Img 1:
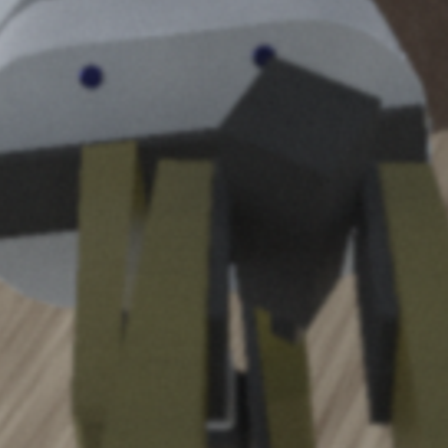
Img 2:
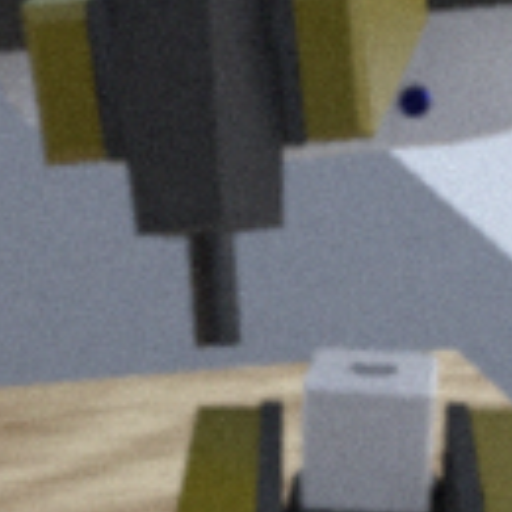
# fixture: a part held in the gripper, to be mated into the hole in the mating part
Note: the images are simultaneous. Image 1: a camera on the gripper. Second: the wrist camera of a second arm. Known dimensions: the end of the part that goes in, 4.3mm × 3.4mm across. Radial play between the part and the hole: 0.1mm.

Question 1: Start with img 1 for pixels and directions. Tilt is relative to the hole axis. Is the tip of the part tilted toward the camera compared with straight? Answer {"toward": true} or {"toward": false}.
{"toward": false}
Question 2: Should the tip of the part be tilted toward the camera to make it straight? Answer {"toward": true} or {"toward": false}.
{"toward": true}
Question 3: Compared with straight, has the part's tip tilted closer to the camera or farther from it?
Farther from the camera.
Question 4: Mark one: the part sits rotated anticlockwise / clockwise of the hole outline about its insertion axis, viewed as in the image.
clockwise
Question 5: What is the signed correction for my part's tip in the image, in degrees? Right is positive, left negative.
5°
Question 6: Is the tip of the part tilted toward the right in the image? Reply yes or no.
no
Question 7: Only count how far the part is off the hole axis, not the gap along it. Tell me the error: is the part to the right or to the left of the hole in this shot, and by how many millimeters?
To the right, 13.5 millimeters
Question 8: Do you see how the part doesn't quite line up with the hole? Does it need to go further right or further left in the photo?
It needs to go further left.
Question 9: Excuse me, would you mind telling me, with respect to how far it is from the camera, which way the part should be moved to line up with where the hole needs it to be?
Farther from the camera
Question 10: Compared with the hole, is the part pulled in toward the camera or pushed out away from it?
Pulled in
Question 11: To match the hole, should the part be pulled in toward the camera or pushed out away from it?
Pushed out
